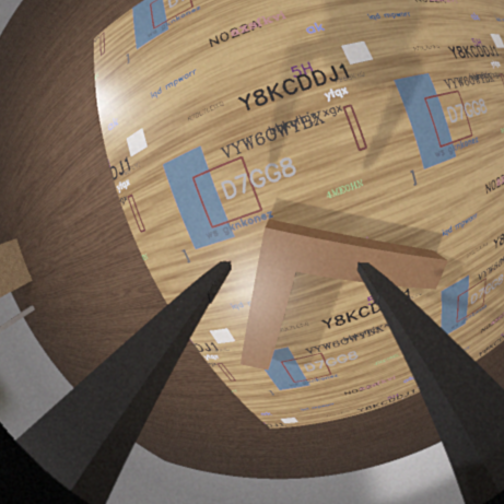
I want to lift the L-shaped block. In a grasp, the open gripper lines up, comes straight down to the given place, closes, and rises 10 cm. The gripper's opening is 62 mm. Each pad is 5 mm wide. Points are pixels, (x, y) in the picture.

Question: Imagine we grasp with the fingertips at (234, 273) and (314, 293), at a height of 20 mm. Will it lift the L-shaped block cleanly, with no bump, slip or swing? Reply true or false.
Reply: true
